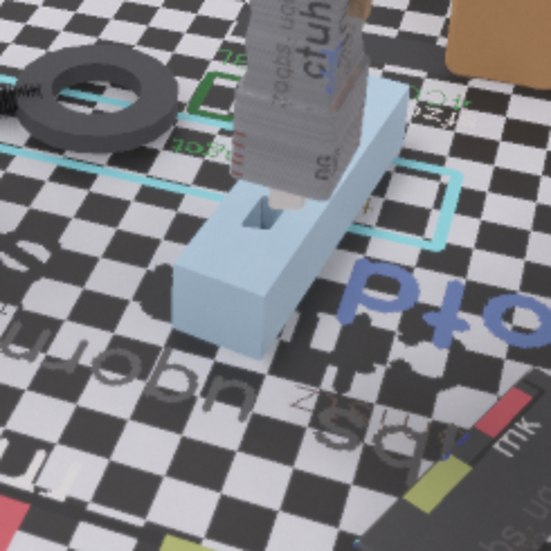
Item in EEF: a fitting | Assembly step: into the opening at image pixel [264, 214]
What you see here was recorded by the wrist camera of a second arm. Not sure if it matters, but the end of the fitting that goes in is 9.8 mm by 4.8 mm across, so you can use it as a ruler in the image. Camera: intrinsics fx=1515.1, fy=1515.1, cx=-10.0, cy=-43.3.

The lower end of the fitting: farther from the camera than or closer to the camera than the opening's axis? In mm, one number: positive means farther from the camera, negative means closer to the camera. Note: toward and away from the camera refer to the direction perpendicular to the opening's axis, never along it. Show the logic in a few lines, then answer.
Bottom at [292, 195], opening at [264, 214]
Gap along the axis ≈ 28.5 mm
Pushed straight in, it lands at [283, 335]
Its miss has a component of 117.8 px closer to the camera
Scale that way ≈ 3.81 px/mm
Offset = 117.8 / 3.81 = 30.9 mm
Answer: -30.9
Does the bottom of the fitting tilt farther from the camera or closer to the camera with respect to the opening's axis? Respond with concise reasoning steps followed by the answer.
Bottom at [292, 195]
30 mm back along its center line: [307, 25]
If it were straight, that would be at [304, 29]
The difference has a component of 4.3 px farther from the camera
At about 3.57 px/mm, that's 4.3 / 3.57 = 1.2 mm
Its top leans asin(1.2 / 30) = 2° that way, so its bottom points closer to the camera
Answer: closer
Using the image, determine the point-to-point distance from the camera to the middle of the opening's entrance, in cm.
28.3 cm
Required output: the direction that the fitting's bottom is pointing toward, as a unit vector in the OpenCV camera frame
[0.02, 0.89, 0.45]
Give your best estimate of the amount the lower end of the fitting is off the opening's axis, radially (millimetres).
31.2 mm
